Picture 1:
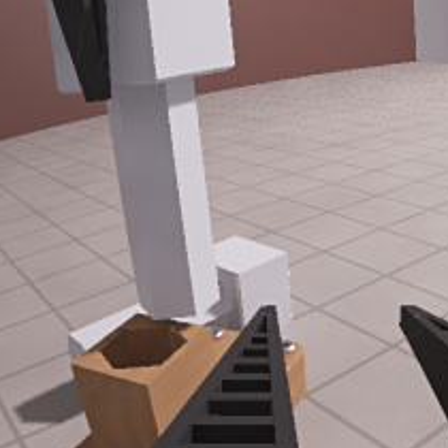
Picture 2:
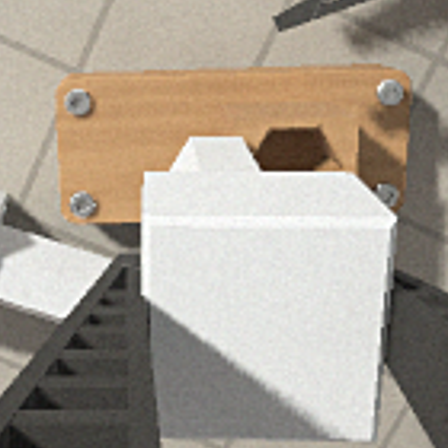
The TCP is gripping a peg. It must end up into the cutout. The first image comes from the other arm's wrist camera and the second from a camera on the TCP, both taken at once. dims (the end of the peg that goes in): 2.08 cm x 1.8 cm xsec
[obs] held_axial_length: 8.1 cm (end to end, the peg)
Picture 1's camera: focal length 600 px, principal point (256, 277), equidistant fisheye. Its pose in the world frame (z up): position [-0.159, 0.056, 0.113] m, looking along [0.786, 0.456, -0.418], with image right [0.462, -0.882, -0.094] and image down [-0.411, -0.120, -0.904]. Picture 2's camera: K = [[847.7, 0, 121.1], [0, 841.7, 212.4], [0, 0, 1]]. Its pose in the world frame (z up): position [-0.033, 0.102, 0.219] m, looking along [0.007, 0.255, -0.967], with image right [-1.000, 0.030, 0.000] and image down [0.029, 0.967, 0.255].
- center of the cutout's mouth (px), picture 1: (141, 345)
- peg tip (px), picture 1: (179, 302)
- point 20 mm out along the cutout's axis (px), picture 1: (125, 267)
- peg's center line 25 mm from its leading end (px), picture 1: (165, 208)
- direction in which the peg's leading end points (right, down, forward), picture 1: [0.09, 0.92, 0.38]
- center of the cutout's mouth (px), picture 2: (295, 172)
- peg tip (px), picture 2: (214, 178)
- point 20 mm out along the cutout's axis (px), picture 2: (316, 194)
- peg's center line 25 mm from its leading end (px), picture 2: (224, 210)
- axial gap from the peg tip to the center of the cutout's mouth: 2.7 mm
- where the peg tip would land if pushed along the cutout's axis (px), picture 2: (213, 175)
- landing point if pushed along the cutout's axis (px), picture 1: (181, 311)

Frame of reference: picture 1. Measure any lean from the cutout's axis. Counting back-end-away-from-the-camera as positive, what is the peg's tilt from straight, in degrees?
2 degrees

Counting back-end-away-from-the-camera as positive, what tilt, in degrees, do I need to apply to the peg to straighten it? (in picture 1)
-2 degrees

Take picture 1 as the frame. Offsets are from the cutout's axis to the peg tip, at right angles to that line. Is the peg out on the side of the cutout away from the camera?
Yes

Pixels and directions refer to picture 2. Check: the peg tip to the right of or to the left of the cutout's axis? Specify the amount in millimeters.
17.4 mm left

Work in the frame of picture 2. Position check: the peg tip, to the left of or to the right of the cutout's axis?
left
